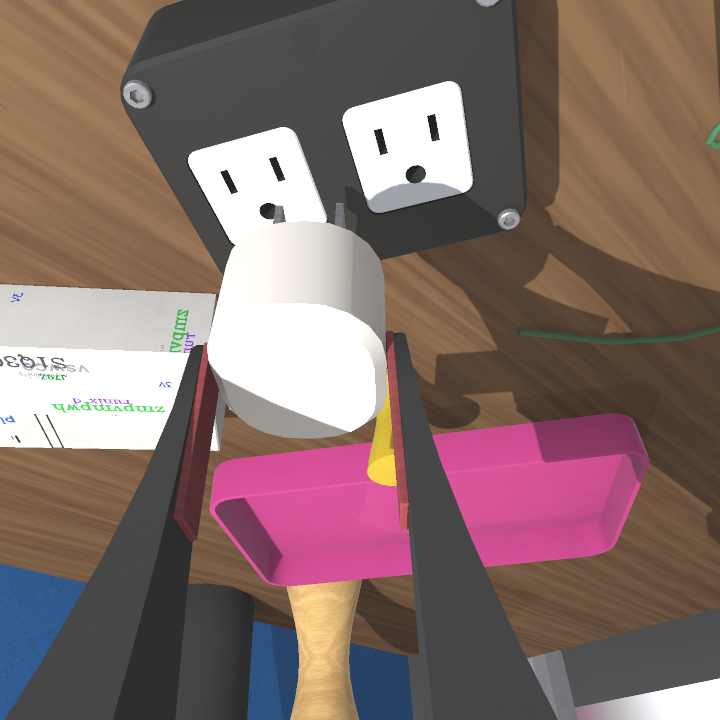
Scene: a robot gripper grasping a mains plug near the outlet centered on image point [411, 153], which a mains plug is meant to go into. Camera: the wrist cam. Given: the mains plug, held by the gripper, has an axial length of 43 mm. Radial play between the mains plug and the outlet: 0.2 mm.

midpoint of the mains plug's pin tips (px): (314, 235)
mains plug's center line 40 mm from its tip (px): (300, 375)
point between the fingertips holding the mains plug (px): (301, 350)
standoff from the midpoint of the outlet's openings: 25.0 mm
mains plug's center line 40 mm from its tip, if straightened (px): (312, 377)
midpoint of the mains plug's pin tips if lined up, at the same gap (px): (422, 216)
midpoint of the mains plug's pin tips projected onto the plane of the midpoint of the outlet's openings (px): (314, 171)

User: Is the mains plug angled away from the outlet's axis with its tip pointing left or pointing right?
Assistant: right

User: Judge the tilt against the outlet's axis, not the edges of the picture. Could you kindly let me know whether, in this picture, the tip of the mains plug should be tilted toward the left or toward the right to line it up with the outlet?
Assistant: The tip should be tilted toward the left.

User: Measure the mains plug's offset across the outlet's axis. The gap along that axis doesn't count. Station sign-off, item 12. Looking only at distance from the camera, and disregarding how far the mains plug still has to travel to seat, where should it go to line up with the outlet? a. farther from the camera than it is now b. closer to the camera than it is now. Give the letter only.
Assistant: b

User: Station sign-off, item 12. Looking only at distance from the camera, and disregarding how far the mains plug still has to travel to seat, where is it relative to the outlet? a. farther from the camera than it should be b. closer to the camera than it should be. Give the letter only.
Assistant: a

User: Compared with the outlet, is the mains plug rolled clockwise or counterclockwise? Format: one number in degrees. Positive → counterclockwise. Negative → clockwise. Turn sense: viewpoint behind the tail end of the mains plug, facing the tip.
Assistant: -12

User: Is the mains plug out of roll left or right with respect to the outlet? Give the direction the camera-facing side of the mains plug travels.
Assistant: right

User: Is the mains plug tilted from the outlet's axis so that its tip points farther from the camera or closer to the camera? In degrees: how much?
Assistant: farther, 1°

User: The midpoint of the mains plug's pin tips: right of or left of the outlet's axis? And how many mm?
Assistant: left, 23.9 mm
